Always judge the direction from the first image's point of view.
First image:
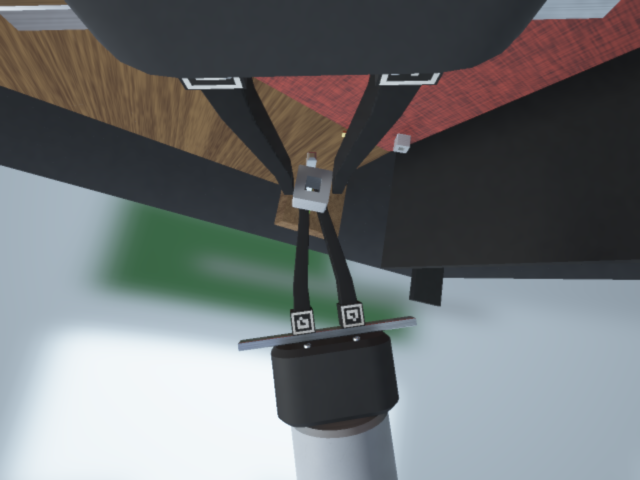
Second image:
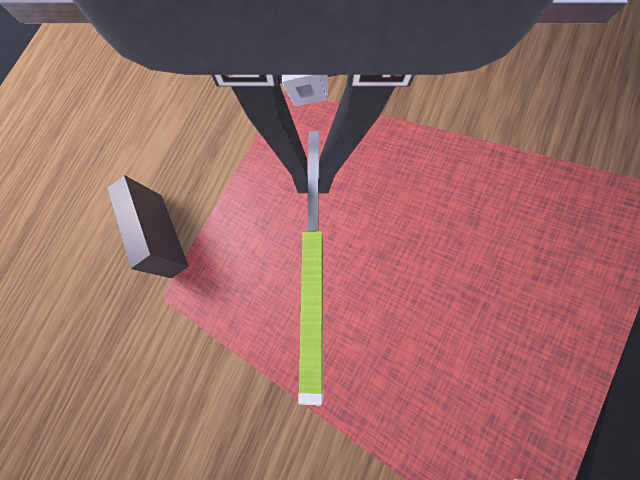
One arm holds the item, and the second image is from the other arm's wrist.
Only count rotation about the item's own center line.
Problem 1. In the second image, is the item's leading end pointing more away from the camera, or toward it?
Toward
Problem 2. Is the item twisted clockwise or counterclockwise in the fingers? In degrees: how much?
Clockwise, 11°
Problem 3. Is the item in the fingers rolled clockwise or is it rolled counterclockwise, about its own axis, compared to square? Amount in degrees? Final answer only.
Clockwise, 11°
